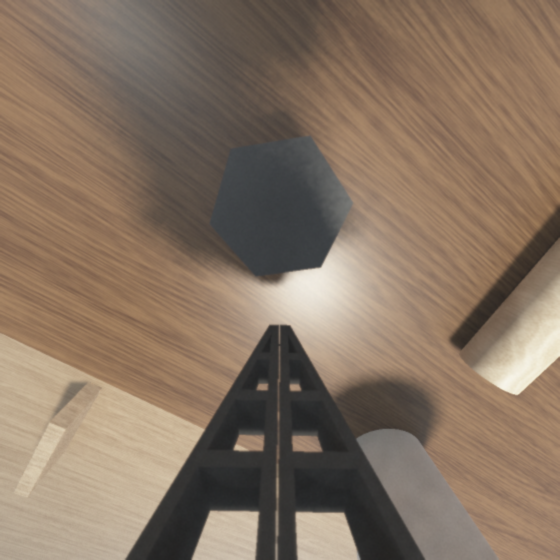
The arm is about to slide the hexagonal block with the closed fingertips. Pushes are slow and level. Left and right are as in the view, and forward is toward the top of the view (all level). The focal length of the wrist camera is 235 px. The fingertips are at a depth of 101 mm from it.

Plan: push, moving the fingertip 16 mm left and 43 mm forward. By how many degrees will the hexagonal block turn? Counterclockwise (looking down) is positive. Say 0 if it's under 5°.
-30
